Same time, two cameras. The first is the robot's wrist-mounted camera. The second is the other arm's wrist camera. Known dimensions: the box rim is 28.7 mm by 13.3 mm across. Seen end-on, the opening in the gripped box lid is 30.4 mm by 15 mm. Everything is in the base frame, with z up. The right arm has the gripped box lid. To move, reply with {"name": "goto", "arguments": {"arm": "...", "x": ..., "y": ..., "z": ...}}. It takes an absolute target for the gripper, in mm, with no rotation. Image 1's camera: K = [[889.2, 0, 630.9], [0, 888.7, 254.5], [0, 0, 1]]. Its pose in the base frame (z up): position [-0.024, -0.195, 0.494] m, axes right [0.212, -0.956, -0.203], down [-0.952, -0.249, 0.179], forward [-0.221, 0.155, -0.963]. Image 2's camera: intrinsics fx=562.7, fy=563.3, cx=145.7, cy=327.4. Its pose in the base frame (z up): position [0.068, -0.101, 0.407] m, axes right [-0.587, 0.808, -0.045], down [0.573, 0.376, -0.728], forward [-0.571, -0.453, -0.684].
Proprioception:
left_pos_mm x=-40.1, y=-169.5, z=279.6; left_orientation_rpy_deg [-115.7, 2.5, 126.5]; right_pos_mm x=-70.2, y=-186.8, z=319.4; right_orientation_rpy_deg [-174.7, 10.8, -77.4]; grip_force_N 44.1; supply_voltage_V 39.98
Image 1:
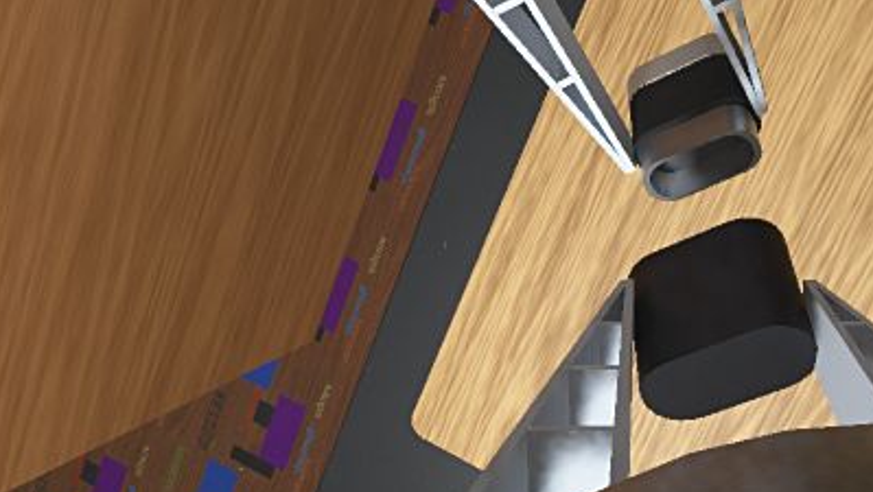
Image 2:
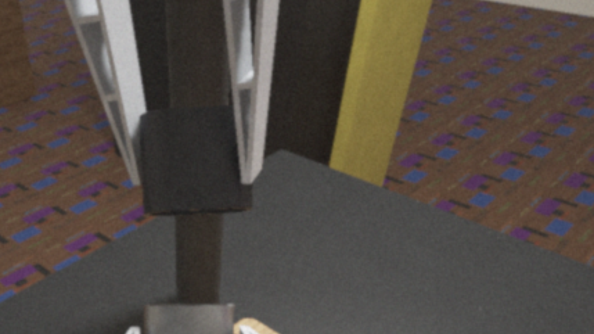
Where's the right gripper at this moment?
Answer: x=-70.2, y=-186.8, z=319.4
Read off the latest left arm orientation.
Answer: [-115.7, 2.5, 126.5]
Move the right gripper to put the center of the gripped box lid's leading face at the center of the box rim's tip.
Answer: {"name": "goto", "arguments": {"arm": "right", "x": -52.9, "y": -178.7, "z": 297.1}}
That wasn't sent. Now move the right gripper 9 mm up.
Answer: {"name": "goto", "arguments": {"arm": "right", "x": -70.2, "y": -186.8, "z": 328.4}}
